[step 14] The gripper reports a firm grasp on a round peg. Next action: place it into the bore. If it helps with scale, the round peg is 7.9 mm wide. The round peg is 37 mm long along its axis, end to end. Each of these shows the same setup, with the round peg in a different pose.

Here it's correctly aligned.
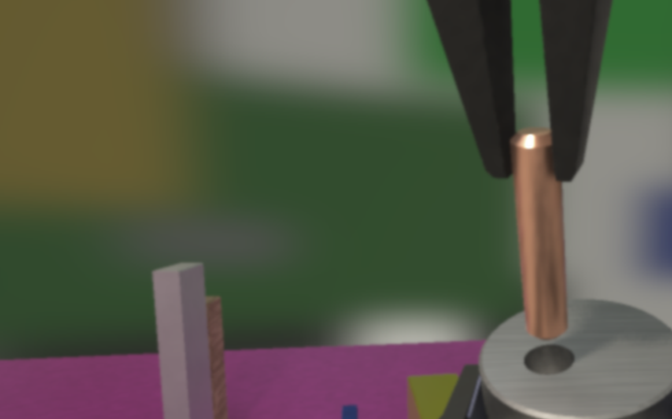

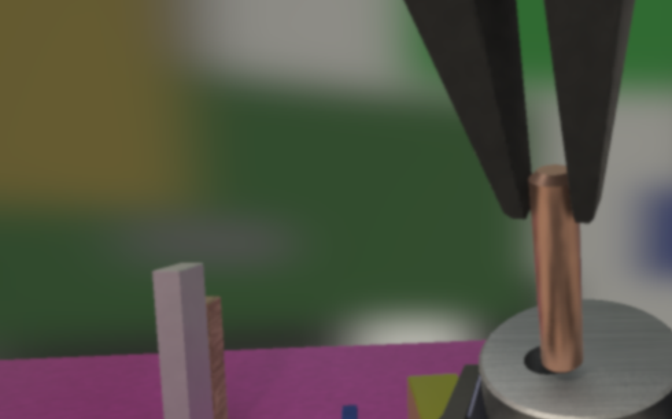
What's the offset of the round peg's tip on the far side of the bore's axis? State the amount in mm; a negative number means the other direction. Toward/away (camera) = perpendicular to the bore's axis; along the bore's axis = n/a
-3.7
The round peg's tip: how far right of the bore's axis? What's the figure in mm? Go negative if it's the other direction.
2.5
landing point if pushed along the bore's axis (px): (563, 369)

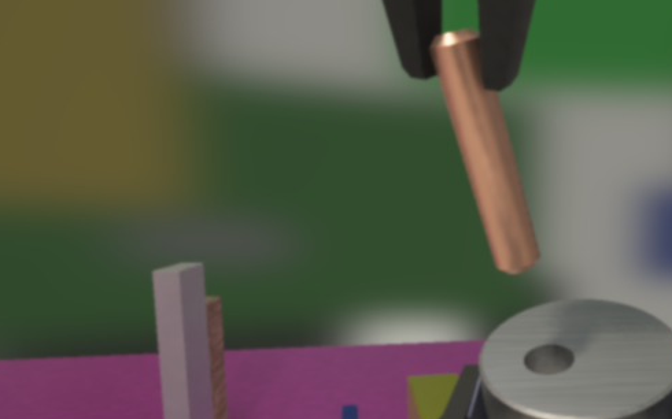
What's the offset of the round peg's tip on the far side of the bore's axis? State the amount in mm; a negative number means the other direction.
-1.3
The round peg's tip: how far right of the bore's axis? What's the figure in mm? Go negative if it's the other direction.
-4.0
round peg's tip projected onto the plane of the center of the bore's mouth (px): (528, 364)

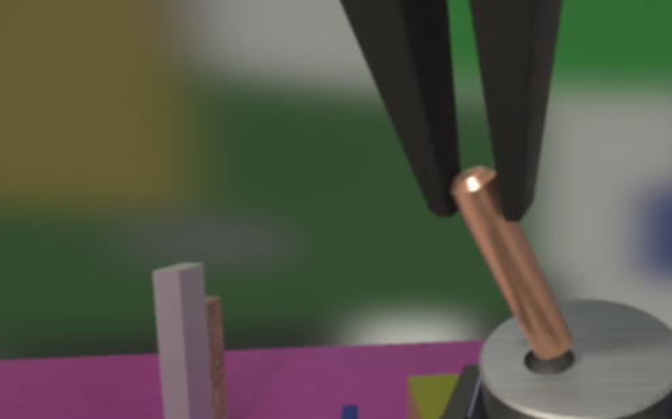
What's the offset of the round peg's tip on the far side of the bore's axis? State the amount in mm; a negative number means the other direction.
-0.8
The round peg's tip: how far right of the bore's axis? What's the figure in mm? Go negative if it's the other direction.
1.4
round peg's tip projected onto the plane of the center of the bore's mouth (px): (556, 361)

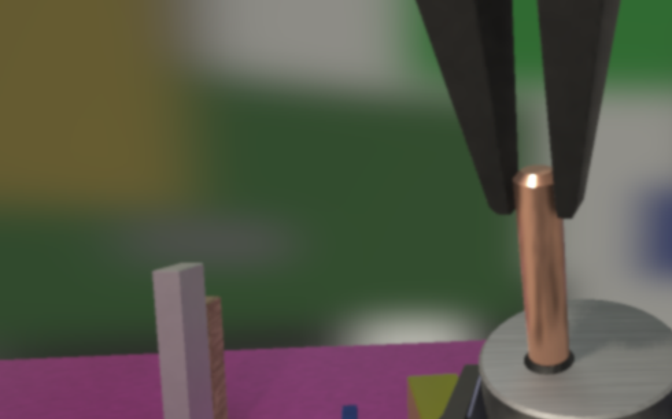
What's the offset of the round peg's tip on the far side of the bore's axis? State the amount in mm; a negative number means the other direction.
-0.1
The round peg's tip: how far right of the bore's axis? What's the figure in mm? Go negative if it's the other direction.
0.1
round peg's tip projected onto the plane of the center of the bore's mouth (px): (549, 359)

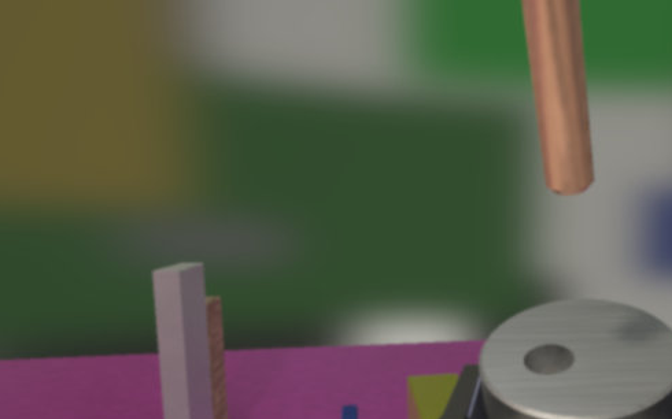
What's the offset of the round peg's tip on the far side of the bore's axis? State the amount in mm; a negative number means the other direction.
-1.4
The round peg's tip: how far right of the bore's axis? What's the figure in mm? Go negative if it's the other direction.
5.2
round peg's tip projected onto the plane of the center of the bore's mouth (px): (576, 361)
